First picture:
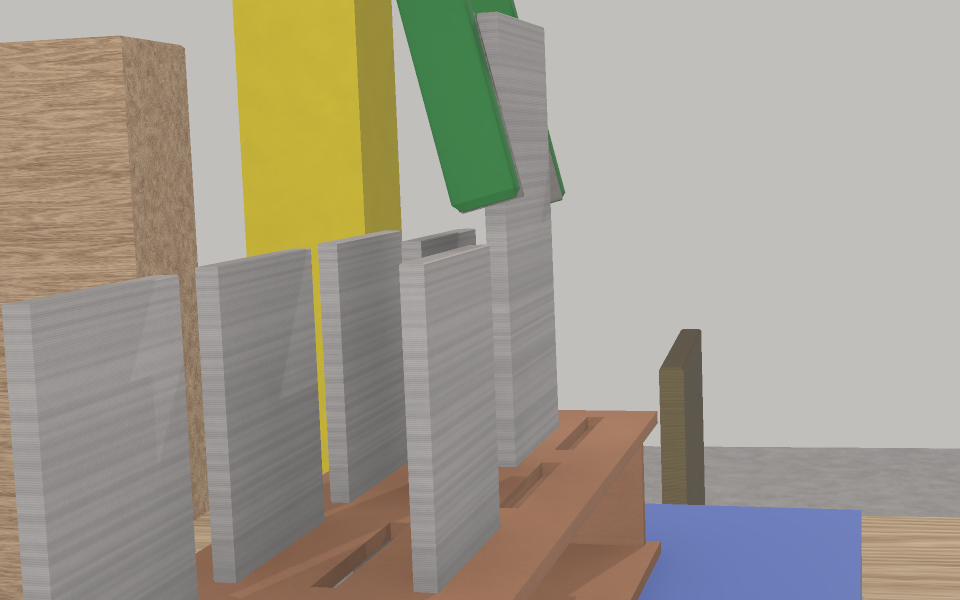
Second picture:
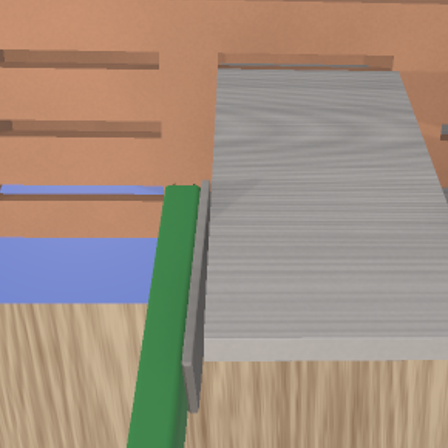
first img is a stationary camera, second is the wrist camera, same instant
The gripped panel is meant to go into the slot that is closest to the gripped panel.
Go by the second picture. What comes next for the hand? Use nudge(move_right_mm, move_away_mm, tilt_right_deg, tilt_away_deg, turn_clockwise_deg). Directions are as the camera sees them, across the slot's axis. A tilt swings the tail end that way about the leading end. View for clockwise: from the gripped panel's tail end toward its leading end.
nudge(0.0, -0.1, 0, 0, 0)

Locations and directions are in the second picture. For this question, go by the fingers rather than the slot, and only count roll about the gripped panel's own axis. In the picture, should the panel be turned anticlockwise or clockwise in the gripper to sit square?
anticlockwise

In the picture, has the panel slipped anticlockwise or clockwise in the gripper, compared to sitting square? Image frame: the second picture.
clockwise

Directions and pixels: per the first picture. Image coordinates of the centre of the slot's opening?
(531, 483)

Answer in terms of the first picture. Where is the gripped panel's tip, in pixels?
(529, 446)

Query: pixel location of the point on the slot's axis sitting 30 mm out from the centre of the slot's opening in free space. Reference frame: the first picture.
(525, 335)

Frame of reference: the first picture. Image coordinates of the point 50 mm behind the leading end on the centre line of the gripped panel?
(519, 195)

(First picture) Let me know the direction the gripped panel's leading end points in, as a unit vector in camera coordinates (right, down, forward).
[0.04, 0.99, 0.11]

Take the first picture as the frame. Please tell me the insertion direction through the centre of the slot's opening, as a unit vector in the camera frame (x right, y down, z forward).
[0.04, 0.99, 0.11]

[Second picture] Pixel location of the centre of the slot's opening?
(305, 63)

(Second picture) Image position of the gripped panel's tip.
(308, 78)

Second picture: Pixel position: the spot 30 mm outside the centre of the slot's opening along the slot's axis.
(315, 127)

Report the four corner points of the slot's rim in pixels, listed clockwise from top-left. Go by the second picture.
(217, 52), (393, 55), (392, 73), (217, 70)

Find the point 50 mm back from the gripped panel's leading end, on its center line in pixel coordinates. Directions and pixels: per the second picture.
(328, 208)

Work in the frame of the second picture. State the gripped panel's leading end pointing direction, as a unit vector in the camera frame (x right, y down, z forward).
[-0.05, -0.48, 0.88]

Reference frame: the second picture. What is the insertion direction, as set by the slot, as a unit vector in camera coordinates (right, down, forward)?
[-0.05, -0.47, 0.88]

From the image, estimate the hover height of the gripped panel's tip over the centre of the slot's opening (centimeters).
0.76 cm

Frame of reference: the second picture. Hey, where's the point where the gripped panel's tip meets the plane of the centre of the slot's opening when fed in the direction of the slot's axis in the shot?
(306, 63)

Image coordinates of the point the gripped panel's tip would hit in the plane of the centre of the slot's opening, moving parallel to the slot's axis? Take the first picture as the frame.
(530, 483)
